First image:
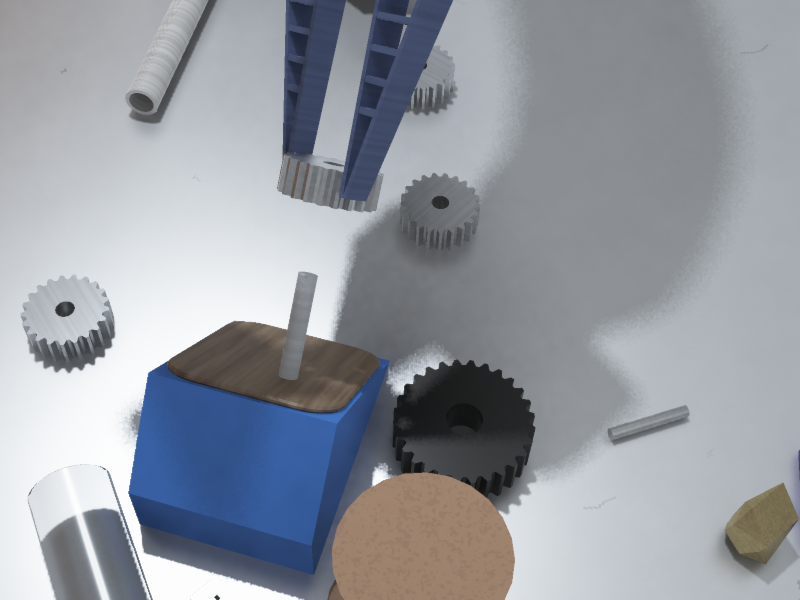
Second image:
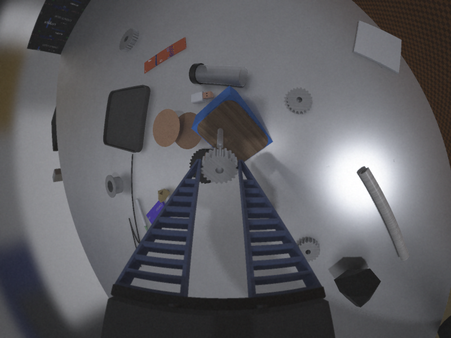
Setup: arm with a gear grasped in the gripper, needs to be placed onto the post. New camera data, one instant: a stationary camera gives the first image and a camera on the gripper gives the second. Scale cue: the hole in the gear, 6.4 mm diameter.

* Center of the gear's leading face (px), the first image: [326, 199]
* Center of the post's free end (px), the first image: [308, 274]
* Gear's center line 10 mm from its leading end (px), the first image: [333, 165]
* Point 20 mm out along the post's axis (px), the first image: [321, 207]
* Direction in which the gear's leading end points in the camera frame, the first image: [-0.21, 0.95, 0.22]
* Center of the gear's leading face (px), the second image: [219, 162]
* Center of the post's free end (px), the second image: [220, 146]
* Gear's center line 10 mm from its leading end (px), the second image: [219, 170]
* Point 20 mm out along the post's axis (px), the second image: [219, 159]
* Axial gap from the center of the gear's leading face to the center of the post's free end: 22.4 mm
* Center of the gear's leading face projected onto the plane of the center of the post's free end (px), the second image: [220, 147]
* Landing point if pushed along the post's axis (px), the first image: [312, 274]
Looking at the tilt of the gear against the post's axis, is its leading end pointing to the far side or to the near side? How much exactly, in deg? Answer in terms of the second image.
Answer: 0.4 degrees to the near side
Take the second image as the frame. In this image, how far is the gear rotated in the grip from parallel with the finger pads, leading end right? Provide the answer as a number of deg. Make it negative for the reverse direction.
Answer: 0.0
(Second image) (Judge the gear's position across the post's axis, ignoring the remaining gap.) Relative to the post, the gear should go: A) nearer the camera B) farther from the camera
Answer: A
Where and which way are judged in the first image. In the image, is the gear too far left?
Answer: No
